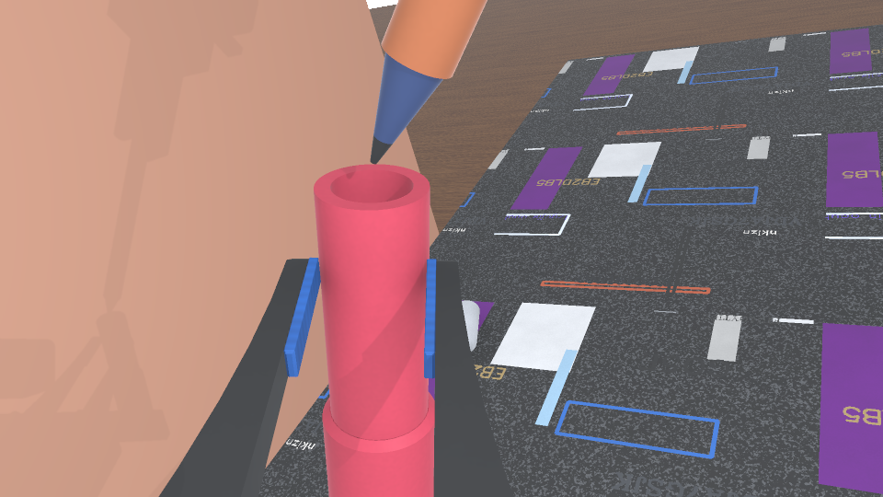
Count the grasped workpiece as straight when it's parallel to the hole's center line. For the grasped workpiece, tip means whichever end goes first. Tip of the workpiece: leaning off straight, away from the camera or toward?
Away
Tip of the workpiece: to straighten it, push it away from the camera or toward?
Toward
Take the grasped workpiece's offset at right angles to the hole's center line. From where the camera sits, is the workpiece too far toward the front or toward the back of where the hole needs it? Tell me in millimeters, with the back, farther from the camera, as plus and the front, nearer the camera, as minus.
-2 mm
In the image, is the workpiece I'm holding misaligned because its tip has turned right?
No
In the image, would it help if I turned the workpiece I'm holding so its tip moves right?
Yes
